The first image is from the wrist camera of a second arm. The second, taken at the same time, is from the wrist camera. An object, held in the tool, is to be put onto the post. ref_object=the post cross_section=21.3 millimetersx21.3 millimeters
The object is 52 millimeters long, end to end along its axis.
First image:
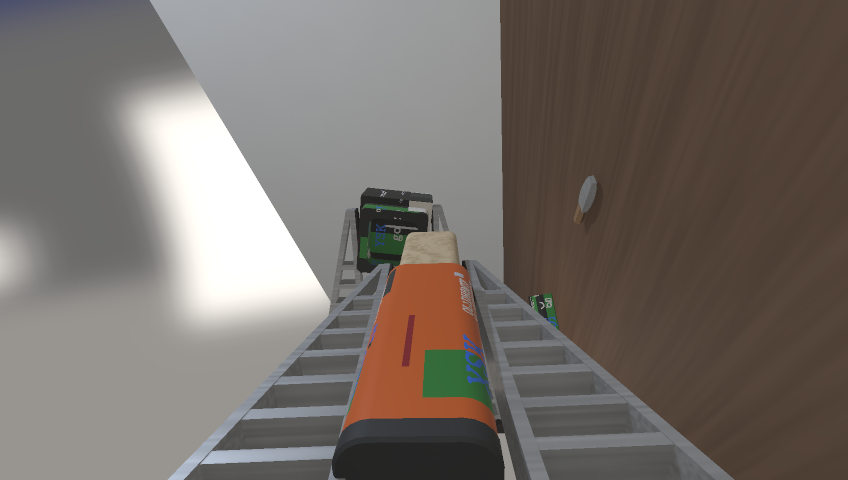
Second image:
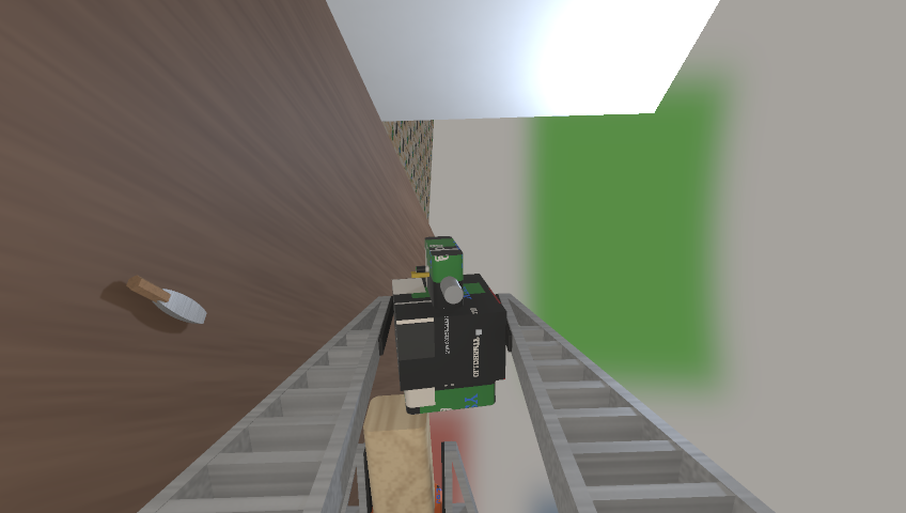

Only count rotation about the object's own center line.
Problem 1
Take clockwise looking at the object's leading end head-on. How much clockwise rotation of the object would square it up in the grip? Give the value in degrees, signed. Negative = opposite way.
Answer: -8
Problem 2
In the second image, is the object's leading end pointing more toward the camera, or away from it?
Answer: Away
